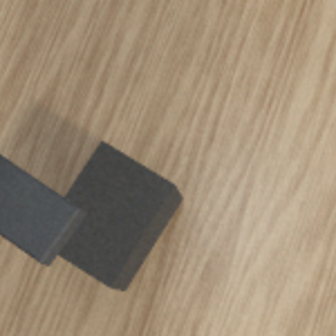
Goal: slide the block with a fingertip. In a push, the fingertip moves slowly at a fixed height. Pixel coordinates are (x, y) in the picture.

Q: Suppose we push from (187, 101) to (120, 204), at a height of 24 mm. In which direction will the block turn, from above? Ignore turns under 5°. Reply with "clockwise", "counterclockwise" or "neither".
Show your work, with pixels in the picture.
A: In the picture, it goes mostly down.
The center of mass is at (113, 218).
The push's line passes through the center of mass.
Pushing down, through the center of mass, slides it with almost no turn.
Answer: neither
